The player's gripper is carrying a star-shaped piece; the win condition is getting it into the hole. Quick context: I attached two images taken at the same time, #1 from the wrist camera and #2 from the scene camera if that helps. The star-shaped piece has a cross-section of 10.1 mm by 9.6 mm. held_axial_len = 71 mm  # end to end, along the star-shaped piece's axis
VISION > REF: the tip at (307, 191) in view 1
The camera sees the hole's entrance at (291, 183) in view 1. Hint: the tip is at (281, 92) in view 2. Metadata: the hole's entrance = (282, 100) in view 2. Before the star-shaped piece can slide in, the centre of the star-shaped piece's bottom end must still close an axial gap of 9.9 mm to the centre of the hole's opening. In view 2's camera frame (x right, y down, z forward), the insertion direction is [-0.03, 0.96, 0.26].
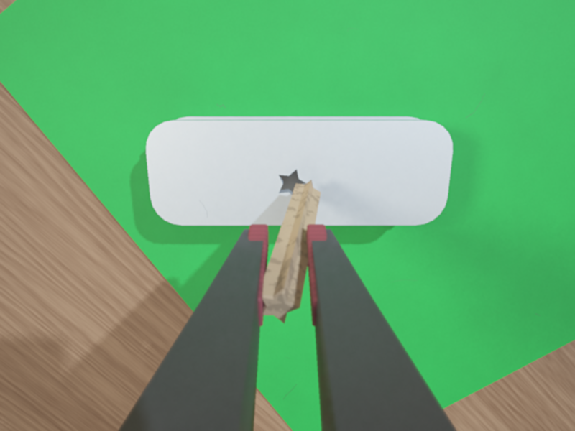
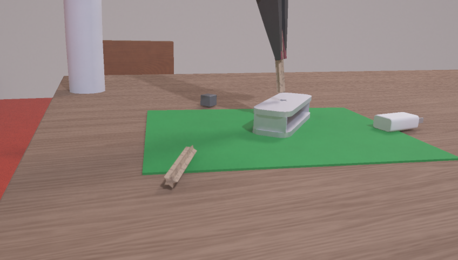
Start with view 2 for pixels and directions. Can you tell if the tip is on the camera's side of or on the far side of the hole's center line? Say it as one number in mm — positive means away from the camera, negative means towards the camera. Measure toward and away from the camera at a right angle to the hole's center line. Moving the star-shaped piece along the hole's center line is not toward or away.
-6

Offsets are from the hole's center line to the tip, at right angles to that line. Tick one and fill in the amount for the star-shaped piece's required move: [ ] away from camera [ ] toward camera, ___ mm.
Away from camera, 6 mm

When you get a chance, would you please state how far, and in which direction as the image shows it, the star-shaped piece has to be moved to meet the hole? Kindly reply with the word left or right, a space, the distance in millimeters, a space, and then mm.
right 2 mm

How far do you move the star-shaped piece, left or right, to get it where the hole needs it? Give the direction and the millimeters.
2 mm right

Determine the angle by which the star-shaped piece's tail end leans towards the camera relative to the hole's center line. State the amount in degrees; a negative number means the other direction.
-10

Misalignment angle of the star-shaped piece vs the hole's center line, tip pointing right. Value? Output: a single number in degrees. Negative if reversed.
7

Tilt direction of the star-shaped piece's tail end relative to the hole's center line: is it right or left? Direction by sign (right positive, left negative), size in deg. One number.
-7
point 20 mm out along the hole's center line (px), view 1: (292, 195)
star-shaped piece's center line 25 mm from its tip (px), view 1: (299, 219)
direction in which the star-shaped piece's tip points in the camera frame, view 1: [0.14, -0.43, 0.89]
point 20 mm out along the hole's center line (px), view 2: (283, 83)
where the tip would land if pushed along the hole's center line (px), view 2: (280, 100)
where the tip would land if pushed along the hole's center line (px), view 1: (306, 185)
